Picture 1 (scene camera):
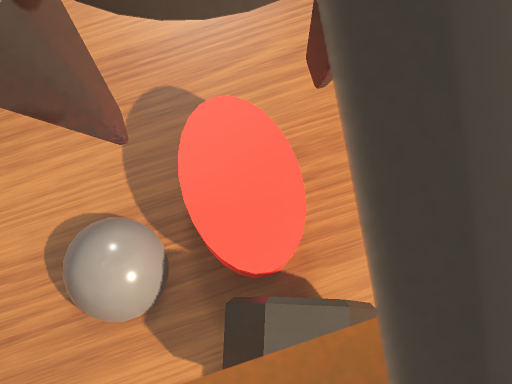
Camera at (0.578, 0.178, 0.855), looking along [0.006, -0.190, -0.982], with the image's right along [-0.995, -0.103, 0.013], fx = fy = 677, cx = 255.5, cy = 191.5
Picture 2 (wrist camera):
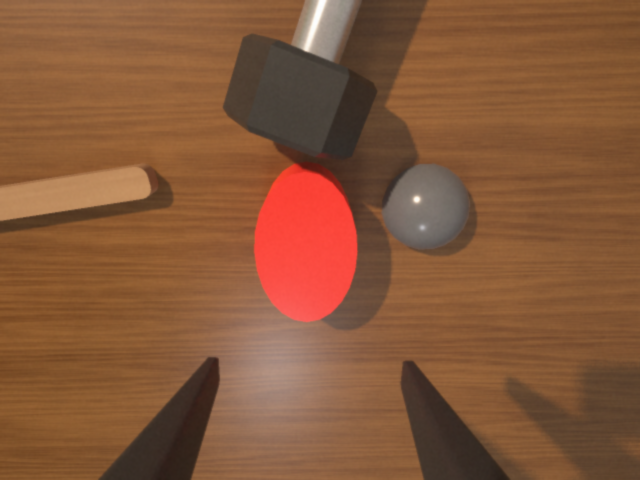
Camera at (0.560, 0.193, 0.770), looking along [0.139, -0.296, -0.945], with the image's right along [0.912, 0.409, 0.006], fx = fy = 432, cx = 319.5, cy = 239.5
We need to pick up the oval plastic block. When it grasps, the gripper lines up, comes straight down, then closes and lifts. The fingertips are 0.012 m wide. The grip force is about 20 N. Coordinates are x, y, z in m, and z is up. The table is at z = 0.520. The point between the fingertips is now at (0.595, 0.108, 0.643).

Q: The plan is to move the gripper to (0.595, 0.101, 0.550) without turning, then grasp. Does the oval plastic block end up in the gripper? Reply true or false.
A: true
